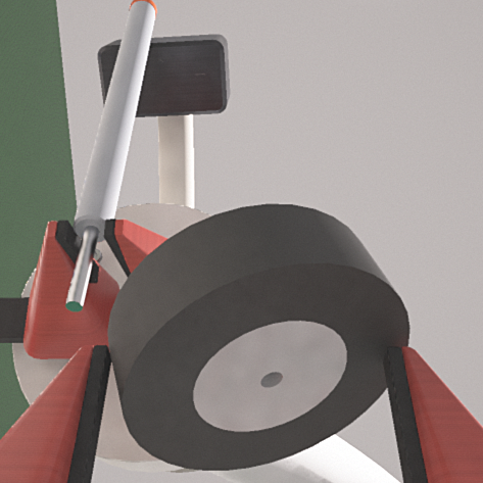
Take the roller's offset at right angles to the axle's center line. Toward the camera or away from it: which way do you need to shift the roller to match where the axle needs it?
Away
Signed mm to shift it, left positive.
30.9 mm
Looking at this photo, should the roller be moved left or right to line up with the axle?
It should be moved left.
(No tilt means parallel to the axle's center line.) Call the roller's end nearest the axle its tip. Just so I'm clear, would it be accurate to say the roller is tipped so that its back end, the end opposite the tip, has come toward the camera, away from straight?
Yes
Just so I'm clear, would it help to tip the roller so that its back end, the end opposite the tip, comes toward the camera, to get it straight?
No
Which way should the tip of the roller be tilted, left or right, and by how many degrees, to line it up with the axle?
Right, 16.3 degrees
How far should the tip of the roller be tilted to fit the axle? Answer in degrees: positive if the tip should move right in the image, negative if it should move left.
+16.3°
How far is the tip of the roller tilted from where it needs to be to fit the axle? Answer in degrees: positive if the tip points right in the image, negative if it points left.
-16.3°
